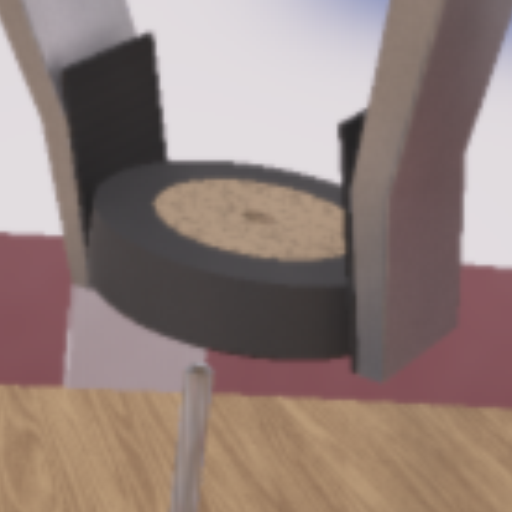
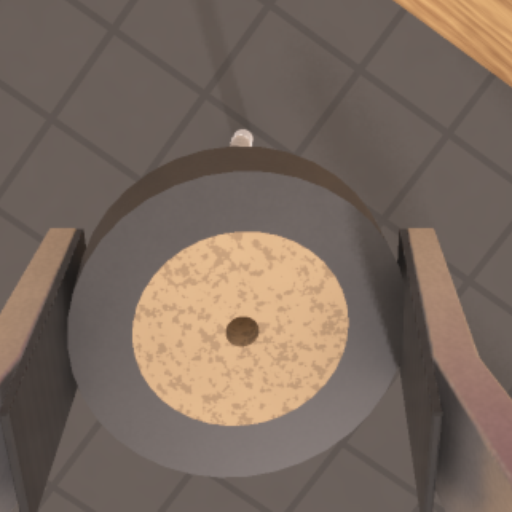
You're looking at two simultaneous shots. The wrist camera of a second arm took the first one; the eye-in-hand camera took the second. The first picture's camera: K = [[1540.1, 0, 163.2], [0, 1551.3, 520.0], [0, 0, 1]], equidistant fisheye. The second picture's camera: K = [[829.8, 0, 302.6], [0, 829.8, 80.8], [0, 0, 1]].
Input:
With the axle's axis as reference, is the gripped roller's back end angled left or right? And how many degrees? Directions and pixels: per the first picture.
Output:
2.3° right
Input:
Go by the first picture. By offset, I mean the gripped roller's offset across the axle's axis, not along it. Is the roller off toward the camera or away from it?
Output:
toward
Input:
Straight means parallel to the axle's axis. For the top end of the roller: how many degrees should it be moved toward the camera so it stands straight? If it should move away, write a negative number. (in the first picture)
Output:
-9.9°
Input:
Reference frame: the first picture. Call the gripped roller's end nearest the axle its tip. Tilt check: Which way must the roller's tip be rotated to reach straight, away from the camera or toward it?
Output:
The tip must be rotated 9.9° toward the camera.
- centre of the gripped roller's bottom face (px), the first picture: [248, 288]
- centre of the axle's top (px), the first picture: [200, 363]
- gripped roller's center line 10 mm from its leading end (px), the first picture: [257, 232]
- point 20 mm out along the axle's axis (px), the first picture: [212, 248]
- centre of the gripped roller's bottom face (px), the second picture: [237, 292]
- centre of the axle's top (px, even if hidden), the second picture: [199, 261]
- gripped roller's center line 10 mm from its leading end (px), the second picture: [241, 323]
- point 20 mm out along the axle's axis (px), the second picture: [184, 303]
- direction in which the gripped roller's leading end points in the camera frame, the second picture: [-0.14, -0.24, 0.96]
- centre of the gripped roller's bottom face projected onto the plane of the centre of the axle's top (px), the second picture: [243, 261]
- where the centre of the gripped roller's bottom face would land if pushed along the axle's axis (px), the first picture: [237, 376]
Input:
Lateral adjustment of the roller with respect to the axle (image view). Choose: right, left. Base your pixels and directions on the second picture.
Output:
Left
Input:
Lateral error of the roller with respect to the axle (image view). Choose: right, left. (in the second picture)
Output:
Right
